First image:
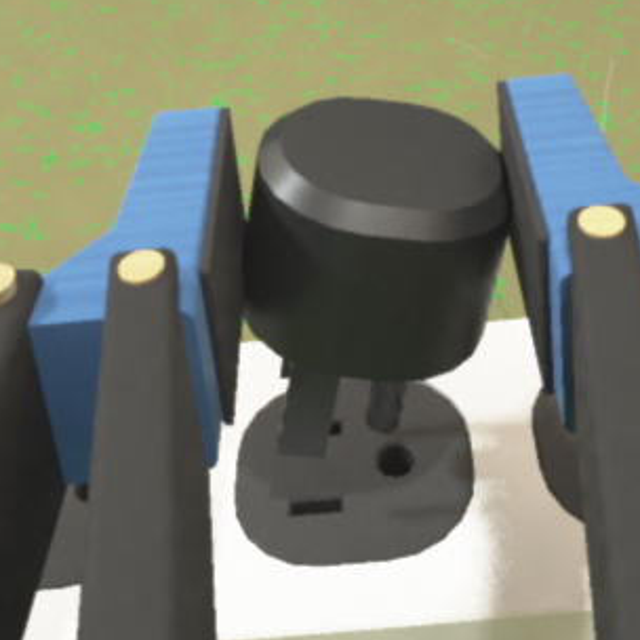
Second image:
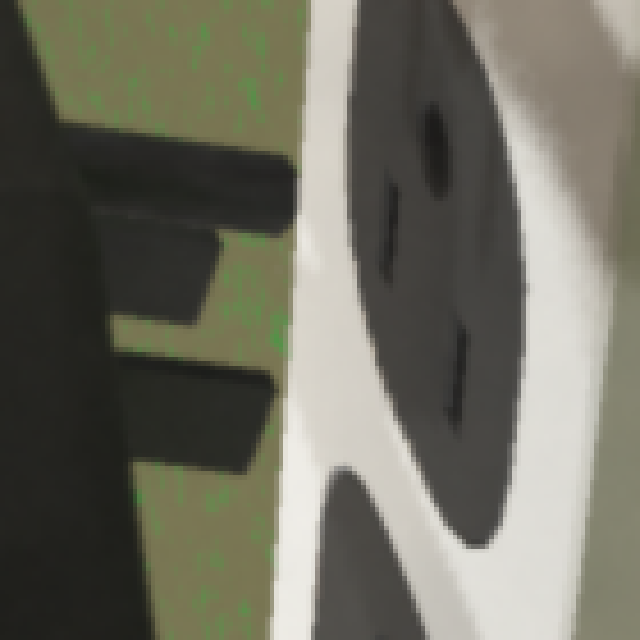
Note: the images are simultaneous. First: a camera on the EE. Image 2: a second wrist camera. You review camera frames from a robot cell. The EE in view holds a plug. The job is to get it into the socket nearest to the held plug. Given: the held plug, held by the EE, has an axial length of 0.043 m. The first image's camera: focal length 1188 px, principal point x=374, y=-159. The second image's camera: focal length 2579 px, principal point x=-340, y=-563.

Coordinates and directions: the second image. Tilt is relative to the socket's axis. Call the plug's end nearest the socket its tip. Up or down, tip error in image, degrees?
Down 11°
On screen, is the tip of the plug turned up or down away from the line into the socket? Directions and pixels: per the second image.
down
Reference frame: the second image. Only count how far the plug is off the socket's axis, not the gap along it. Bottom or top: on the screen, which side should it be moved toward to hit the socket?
top
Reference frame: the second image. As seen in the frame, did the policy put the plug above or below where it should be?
Below
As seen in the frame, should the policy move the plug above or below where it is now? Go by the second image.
Above
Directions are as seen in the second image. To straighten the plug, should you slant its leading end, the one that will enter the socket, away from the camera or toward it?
toward
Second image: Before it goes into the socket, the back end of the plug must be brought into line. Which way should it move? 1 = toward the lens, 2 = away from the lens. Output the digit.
2
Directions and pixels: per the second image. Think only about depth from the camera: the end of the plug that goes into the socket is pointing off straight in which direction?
Away from the camera
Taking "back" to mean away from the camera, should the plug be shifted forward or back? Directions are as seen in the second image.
back
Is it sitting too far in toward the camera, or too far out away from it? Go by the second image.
Too far in toward the camera
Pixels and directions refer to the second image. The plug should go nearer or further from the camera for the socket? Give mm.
Further, 0.9 mm.
